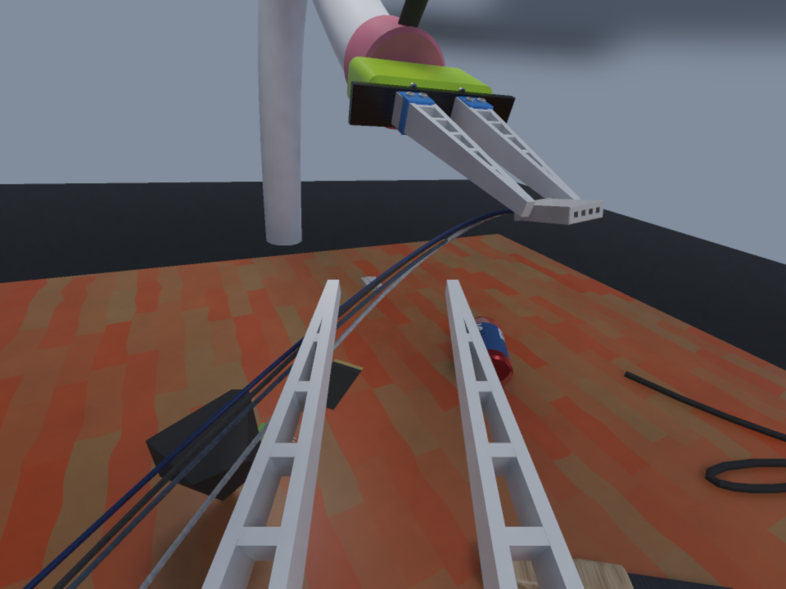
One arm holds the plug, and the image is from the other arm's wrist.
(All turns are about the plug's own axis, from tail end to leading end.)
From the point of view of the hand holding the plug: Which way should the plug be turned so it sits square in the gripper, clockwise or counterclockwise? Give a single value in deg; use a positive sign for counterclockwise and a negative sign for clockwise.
6
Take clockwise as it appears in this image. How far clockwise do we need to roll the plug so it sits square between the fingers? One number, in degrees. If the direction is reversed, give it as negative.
6
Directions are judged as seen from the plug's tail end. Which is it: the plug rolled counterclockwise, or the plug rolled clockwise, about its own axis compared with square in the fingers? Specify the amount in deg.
clockwise, 6°
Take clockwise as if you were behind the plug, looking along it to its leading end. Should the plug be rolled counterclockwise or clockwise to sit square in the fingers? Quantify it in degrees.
counterclockwise, 6°
